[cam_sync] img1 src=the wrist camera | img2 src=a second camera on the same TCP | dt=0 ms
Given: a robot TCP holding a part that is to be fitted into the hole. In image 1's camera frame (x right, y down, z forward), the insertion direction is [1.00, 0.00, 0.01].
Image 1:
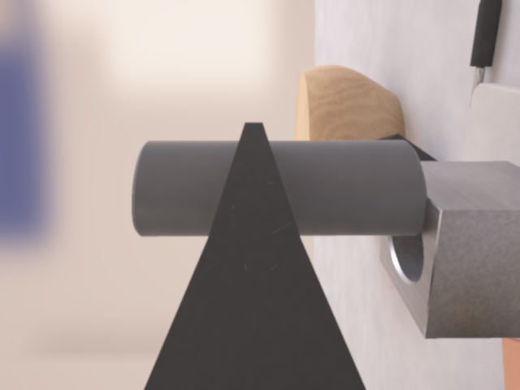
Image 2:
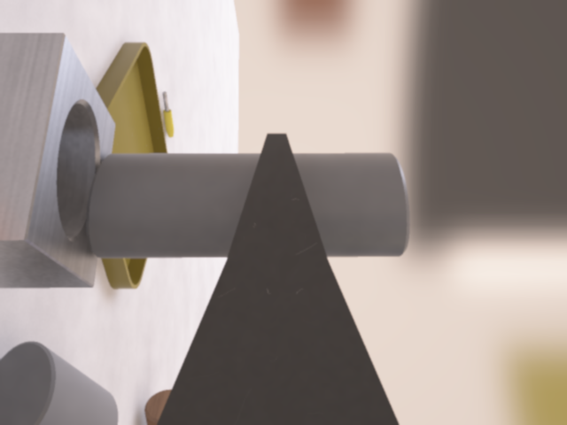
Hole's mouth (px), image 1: (403, 239)
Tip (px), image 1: (410, 186)
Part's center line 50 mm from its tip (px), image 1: (251, 186)
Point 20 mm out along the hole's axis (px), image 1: (343, 240)
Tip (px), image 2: (104, 203)
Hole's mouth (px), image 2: (80, 169)
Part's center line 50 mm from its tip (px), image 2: (280, 203)
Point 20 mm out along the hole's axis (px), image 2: (160, 169)
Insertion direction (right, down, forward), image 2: [-1.00, 0.00, -0.01]
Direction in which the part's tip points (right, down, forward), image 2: [-1.00, 0.00, -0.01]
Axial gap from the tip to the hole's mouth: 0.1 mm
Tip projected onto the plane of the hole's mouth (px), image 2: (104, 203)
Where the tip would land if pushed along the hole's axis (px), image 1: (411, 186)

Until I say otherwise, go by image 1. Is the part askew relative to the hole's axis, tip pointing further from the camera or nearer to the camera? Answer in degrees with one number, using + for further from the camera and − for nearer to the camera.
0.0

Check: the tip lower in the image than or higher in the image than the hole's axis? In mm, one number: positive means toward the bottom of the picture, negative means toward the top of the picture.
-17.2

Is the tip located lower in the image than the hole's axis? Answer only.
No

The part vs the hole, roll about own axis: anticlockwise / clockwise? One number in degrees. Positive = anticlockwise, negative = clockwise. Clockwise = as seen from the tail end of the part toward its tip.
-24.8

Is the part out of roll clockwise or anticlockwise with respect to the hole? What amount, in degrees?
Clockwise, 24.8°

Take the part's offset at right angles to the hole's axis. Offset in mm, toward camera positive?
8.2 mm

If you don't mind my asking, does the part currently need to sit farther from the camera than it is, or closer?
farther

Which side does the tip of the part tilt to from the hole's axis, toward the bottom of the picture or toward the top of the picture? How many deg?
0.0°

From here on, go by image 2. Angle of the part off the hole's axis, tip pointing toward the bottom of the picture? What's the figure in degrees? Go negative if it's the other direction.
0.0
